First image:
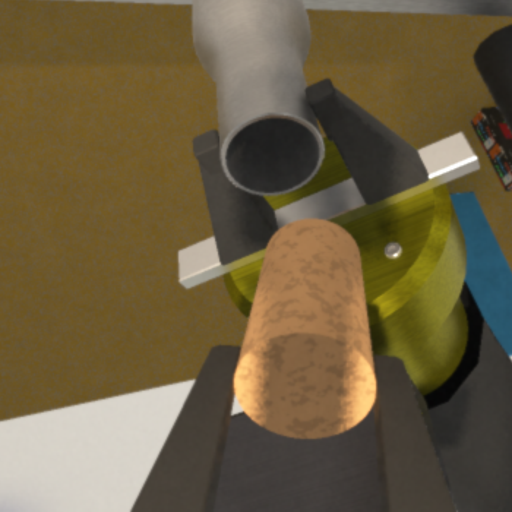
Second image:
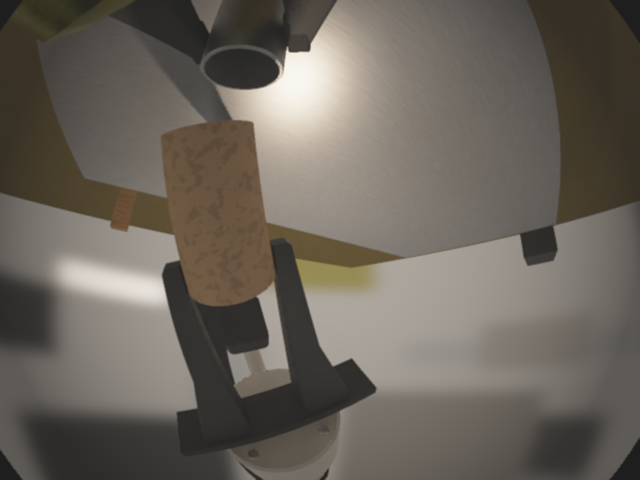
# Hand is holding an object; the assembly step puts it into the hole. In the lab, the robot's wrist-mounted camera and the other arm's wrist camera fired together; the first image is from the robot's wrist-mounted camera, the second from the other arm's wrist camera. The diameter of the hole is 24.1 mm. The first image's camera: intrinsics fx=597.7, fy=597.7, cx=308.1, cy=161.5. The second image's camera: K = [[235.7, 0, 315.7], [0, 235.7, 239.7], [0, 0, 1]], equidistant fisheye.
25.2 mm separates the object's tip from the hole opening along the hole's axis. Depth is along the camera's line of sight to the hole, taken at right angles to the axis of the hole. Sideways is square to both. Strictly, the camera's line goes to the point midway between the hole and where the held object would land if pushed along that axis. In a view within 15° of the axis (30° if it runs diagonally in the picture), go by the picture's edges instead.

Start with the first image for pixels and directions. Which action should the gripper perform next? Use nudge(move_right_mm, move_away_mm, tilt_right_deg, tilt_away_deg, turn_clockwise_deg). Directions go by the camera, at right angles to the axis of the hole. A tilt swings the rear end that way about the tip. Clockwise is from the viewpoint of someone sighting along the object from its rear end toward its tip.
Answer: nudge(-4.8, -12.6, 9, 15, 0)
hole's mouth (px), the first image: (273, 157)
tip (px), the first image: (312, 259)
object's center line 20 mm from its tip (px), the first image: (309, 315)
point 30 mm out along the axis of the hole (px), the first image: (287, 241)
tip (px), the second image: (207, 129)
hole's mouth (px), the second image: (241, 71)
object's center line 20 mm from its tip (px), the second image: (216, 210)
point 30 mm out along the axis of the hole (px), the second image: (229, 160)
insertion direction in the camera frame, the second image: [0.04, -0.99, -0.11]
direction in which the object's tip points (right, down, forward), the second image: [-0.05, -0.92, -0.38]
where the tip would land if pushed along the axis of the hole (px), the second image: (223, 47)
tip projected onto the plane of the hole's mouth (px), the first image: (298, 190)
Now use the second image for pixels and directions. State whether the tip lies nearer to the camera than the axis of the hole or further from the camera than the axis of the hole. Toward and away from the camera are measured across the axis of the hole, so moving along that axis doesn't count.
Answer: nearer
